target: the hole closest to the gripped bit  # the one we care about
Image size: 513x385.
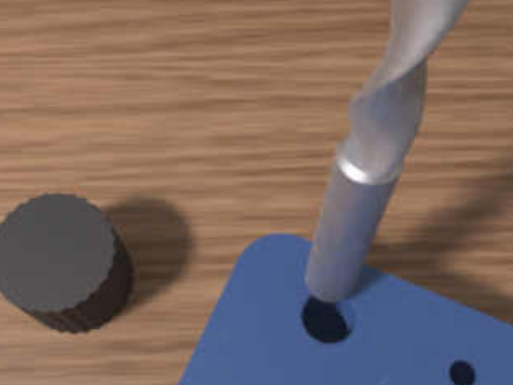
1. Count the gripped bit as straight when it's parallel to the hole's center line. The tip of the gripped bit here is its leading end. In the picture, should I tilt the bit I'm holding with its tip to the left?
No

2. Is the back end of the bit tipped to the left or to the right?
right

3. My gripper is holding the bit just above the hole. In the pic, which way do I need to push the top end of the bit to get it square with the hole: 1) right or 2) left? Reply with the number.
2

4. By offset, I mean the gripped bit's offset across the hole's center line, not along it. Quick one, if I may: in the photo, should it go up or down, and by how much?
Down, 8.3 mm

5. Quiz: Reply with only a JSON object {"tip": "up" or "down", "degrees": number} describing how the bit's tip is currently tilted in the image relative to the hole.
{"tip": "down", "degrees": 10}

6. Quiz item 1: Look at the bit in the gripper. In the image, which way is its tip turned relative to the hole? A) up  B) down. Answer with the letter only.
B
